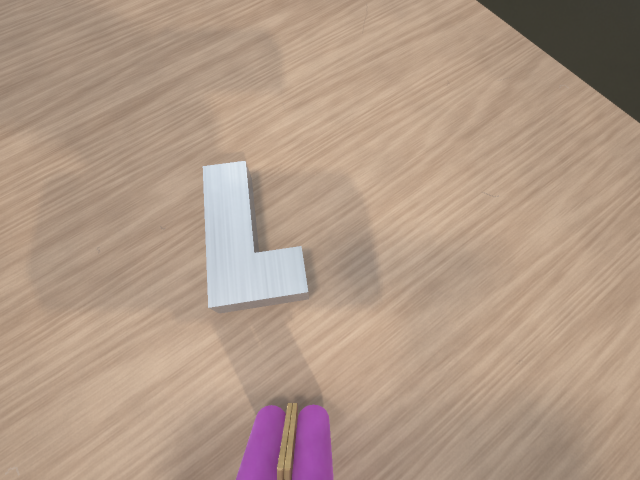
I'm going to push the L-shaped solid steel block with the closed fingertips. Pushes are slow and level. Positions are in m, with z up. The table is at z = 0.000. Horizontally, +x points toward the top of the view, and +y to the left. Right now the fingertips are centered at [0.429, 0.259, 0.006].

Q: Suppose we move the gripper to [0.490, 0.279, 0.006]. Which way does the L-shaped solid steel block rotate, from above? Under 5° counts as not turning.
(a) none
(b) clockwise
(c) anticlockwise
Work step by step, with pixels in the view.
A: The push goes from [292, 419] to [252, 274].
In the view, it goes mostly up.
The center of mass is at [244, 244].
The push's line passes through the center of mass.
Pushing up, through the center of mass, slides it with almost no turn.
Answer: a
